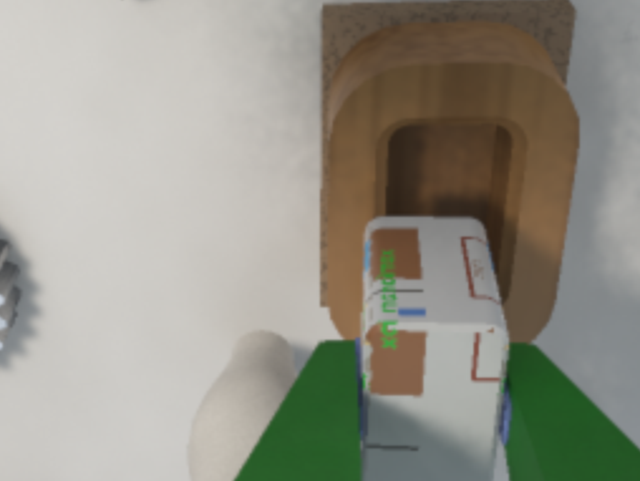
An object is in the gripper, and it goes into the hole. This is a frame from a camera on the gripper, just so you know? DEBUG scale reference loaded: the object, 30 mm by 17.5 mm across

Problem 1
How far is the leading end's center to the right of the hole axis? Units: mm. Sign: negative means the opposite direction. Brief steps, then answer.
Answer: Leading end at (419, 302), hole at (445, 222)
Gap along the axis ≈ 8.1 mm
Pushed straight in, it lands at (415, 275)
Its miss has a component of 37.5 px left
Scale that way ≈ 6.46 px/mm
Offset = 37.5 / 6.46 = 5.8 mm
Final answer: -5.8

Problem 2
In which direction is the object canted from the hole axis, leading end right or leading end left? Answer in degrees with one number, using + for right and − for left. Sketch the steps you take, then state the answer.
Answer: Leading end at (419, 302)
30 mm back along its center line: (429, 418)
If it were straight, that would be at (435, 425)
The difference has a component of 4.4 px left
At about 7.83 px/mm, that's 4.4 / 7.83 = 0.6 mm
Its tail end leans asin(0.6 / 30) = 1° that way, so its leading end points right
Final answer: 1

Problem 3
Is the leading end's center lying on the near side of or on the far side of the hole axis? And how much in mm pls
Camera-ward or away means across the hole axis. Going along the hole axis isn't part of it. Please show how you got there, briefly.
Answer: Leading end at (419, 302), hole at (445, 222)
Gap along the axis ≈ 8.1 mm
Pushed straight in, it lands at (415, 275)
Its miss has a component of 48.2 px to the far side
Scale that way ≈ 5.46 px/mm
Offset = 48.2 / 5.46 = 8.8 mm
Final answer: 8.8 mm to the far side
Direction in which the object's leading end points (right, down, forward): [0.14, -0.51, 0.85]
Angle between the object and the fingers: 3°
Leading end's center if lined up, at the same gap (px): (450, 247)
